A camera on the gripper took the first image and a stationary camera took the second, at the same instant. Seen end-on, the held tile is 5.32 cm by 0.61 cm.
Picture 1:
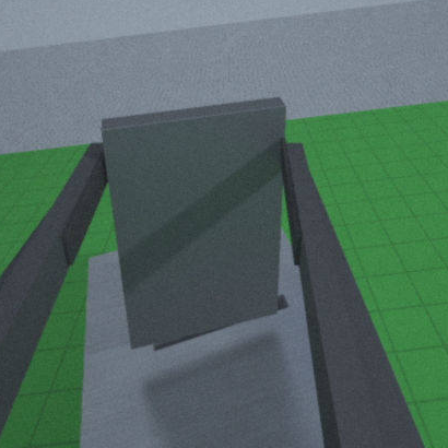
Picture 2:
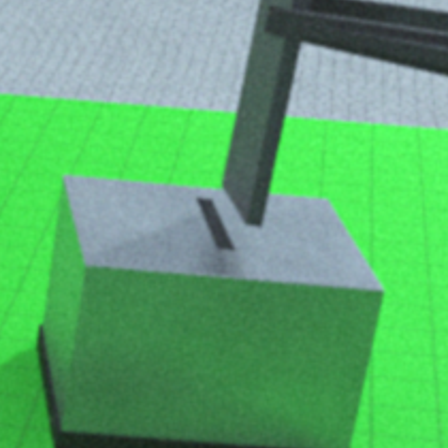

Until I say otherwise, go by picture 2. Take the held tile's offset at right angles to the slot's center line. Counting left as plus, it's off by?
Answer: -8.4 mm
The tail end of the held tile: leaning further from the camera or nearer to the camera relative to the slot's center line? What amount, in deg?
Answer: 5° further
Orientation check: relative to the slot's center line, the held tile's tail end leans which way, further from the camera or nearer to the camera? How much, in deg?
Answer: 5° further
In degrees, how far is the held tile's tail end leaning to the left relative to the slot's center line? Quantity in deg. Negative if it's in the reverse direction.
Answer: -2
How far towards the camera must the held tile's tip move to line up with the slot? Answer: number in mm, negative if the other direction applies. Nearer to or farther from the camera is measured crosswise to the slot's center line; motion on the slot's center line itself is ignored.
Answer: -5.0
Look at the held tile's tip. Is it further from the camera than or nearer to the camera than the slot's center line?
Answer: Nearer
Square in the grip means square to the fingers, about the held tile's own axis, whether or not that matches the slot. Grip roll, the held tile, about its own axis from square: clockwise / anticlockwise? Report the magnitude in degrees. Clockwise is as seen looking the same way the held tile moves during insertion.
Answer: 15° anticlockwise
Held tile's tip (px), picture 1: (205, 323)
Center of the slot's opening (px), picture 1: (221, 321)
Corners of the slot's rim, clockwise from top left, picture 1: (152, 335), (283, 293), (289, 307), (153, 351)
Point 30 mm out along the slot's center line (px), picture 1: (212, 262)
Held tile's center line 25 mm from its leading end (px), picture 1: (203, 273)
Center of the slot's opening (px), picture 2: (214, 222)
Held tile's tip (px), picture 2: (240, 206)
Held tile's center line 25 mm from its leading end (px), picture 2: (254, 140)
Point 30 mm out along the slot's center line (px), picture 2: (227, 147)
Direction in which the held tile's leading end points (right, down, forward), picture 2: [-0.16, 0.93, 0.33]
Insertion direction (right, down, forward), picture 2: [-0.11, 0.90, 0.41]
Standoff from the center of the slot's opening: 10.0 mm
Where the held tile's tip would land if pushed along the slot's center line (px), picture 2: (236, 231)
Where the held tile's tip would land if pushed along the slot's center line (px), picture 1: (208, 342)
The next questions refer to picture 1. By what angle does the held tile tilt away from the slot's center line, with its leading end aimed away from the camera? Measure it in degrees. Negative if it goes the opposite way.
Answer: 2
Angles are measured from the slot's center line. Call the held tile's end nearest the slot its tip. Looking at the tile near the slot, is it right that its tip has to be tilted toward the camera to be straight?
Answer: Yes
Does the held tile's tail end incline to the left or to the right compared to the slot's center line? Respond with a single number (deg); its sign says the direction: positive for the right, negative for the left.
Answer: 5
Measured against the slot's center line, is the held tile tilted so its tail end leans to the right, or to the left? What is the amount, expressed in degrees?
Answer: 5° right
